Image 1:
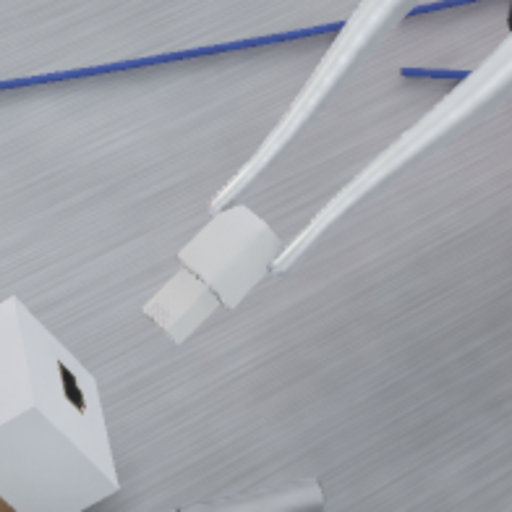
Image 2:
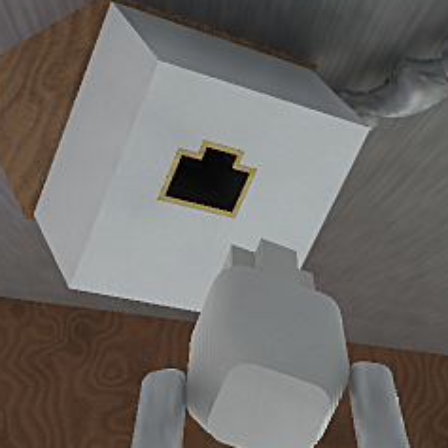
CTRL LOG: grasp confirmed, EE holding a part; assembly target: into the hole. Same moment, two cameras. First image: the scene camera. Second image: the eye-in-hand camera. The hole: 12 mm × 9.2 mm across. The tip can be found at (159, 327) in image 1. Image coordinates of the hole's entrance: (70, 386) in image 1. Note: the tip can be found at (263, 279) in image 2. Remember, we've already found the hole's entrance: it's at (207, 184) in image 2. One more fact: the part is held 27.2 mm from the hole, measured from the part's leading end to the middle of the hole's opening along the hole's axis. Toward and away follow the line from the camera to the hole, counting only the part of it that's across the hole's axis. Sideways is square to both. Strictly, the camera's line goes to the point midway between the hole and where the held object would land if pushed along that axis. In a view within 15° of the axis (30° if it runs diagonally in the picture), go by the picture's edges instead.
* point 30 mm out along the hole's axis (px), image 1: (171, 328)
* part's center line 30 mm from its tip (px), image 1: (244, 240)
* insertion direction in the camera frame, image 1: [-0.82, 0.52, 0.22]
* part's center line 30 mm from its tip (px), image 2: (267, 387)
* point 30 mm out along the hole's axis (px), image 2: (284, 289)
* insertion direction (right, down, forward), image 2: [-0.39, -0.60, 0.70]
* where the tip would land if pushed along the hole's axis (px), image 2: (195, 185)
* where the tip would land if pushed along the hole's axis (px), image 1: (67, 380)

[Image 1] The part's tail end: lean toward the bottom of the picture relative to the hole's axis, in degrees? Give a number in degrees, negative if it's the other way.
-15

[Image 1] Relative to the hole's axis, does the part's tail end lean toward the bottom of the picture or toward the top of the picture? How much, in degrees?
up, 15°

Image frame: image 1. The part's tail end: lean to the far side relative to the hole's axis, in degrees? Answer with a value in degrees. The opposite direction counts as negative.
+18

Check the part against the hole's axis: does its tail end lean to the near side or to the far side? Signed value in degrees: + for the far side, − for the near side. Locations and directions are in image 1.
+18

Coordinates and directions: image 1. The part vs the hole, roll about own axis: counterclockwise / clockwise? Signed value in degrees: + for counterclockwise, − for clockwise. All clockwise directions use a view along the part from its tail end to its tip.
+2

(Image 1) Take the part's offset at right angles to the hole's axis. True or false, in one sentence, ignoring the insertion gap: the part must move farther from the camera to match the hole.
False, it must not move farther from the camera.
